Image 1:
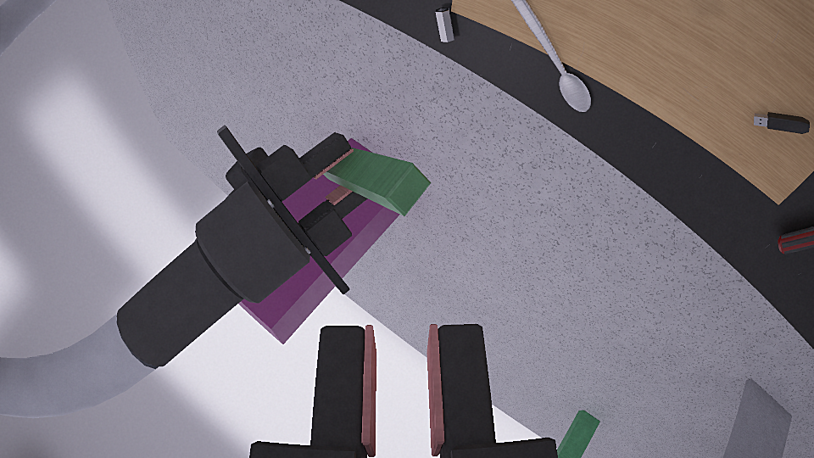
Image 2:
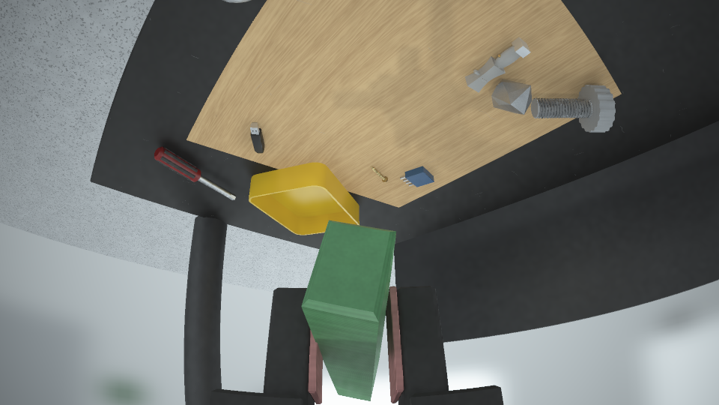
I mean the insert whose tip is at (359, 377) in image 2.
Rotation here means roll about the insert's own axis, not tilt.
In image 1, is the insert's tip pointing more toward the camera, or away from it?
Toward
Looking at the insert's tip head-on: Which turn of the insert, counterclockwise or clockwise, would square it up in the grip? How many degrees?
Clockwise, 13°
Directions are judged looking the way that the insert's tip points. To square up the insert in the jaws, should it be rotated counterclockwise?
Yes
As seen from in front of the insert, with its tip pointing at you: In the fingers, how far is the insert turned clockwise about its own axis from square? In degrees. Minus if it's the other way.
-13
